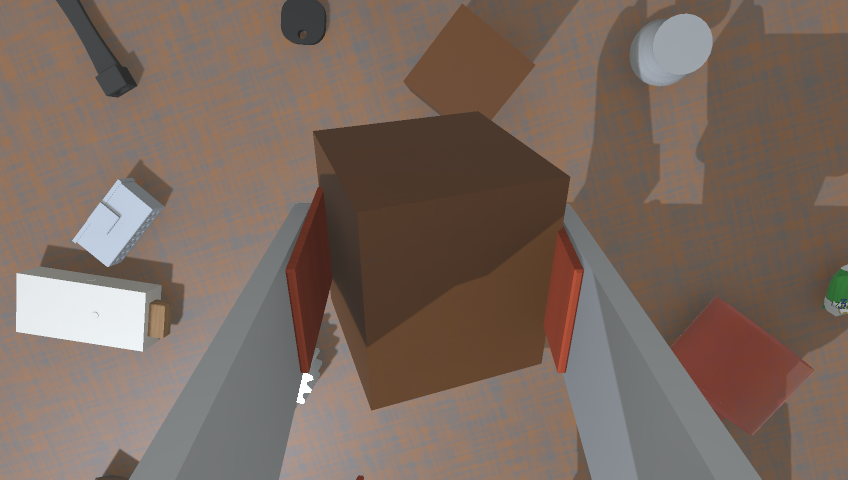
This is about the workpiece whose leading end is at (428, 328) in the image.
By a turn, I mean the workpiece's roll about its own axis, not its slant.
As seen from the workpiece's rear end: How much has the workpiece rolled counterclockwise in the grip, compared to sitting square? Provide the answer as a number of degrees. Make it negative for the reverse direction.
+19.8
